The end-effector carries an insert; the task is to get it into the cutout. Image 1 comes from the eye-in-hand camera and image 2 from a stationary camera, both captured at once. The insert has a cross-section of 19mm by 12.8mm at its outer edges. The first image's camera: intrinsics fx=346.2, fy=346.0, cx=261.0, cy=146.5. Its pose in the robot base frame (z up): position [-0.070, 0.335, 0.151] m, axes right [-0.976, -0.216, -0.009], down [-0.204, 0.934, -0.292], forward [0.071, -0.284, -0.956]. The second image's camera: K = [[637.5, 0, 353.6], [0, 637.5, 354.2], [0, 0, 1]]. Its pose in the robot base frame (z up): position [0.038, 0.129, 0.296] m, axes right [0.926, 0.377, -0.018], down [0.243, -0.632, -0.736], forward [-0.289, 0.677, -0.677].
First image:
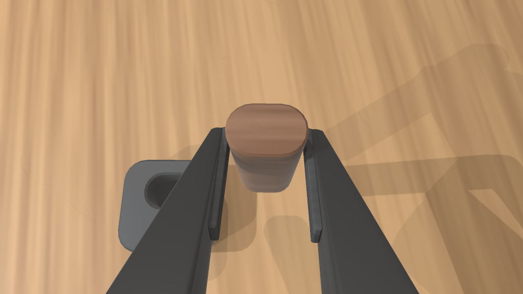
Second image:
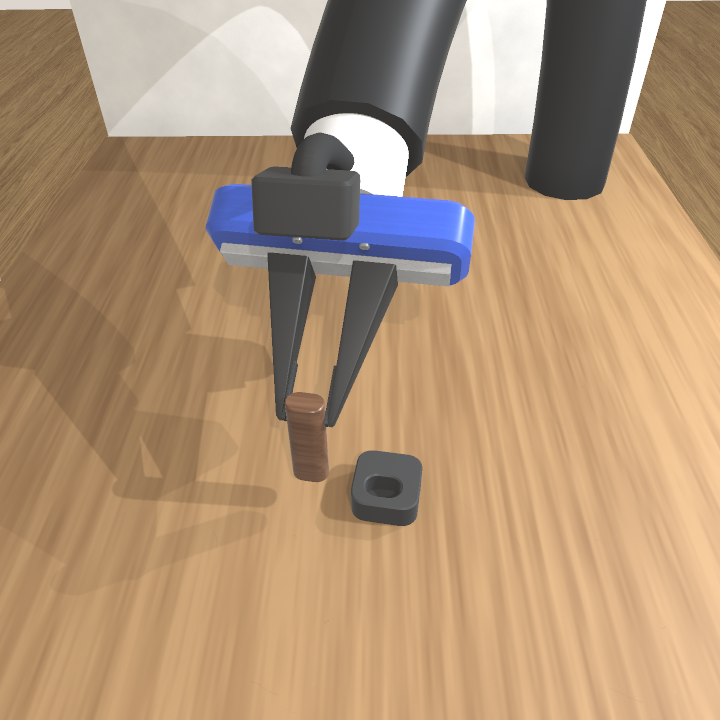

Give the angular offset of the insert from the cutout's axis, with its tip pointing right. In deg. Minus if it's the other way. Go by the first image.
0
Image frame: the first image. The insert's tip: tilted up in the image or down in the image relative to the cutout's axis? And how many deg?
1 degree up
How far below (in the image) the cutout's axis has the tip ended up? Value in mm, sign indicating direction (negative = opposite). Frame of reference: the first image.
-4
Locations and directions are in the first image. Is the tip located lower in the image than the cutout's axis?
no
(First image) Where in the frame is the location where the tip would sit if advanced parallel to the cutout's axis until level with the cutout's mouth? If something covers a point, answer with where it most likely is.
x=266, y=180
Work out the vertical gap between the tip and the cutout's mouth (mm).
9
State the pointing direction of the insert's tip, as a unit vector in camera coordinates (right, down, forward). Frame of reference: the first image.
[0.01, 0.28, 0.96]
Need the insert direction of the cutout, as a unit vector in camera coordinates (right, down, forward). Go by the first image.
[0.01, 0.29, 0.96]
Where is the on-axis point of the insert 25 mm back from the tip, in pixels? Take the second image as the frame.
x=308, y=440
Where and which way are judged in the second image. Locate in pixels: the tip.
x=311, y=472
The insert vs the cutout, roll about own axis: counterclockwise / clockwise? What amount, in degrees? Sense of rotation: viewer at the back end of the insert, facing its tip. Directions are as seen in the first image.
1 degree clockwise
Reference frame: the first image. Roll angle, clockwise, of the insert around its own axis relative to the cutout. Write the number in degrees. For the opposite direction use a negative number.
1
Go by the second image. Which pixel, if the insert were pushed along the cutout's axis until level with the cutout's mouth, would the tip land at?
x=312, y=482
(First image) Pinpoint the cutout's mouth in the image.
x=170, y=190
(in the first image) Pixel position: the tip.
x=266, y=175
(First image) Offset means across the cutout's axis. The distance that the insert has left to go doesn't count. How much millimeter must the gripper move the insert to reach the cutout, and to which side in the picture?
38 mm to the left
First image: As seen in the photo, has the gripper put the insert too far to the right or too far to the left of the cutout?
It has put it too far to the right.
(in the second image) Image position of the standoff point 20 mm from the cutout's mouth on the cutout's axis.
x=383, y=462
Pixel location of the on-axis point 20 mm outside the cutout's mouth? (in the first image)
x=155, y=180
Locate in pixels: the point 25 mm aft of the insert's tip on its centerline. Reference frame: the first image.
x=266, y=159
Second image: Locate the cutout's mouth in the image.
x=383, y=485
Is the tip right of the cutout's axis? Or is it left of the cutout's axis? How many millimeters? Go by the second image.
38 mm left
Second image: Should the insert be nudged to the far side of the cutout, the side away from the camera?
No
